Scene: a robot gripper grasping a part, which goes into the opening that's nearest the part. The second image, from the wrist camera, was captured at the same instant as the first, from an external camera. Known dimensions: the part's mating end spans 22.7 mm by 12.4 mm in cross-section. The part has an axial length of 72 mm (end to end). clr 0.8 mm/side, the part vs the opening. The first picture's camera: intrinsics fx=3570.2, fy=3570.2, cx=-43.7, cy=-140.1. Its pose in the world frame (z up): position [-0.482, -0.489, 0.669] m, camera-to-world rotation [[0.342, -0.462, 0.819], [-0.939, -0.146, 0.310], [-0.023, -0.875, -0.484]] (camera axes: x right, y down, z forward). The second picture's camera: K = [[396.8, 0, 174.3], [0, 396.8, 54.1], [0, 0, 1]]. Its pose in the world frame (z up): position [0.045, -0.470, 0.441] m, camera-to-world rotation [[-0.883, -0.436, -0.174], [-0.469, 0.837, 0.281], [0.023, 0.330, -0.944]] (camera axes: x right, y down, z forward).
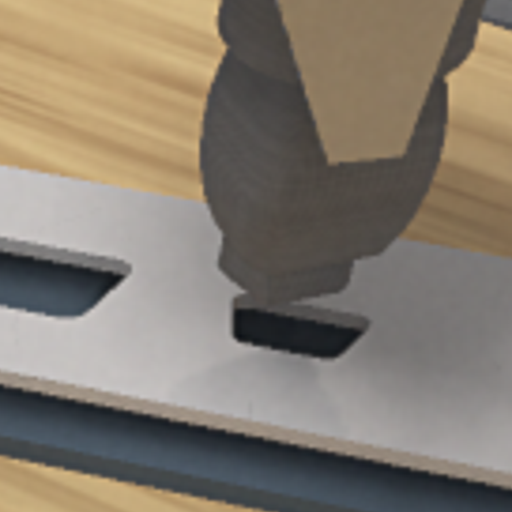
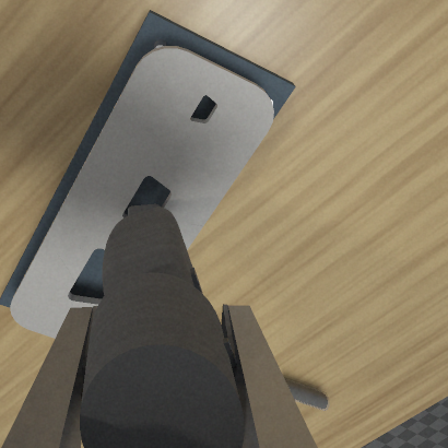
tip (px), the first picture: [289, 277]
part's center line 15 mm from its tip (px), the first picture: [305, 207]
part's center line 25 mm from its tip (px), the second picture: [154, 271]
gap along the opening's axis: 11.7 mm

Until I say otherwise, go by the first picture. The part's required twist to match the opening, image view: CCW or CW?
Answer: CW
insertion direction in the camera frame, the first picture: [0.02, 0.87, 0.48]
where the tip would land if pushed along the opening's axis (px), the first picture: [287, 333]

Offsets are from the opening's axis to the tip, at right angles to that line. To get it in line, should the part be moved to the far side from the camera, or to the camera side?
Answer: To the far side from the camera, 1.8 mm.

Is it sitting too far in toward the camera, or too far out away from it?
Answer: Too far in toward the camera
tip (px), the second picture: [151, 225]

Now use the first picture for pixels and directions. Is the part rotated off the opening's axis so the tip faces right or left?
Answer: left

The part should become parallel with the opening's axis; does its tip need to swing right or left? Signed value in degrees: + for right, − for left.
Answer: 9
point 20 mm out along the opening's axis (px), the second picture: [146, 239]
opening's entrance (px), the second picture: [148, 202]
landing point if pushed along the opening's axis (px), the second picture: [152, 205]
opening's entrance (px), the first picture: [293, 327]
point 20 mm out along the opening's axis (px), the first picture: [296, 230]

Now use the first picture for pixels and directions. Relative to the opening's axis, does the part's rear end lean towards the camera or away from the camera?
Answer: towards

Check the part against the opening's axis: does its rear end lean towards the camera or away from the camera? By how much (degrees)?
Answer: 2° towards

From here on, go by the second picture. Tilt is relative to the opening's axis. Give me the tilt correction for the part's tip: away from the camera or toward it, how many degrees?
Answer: Toward the camera, 9°
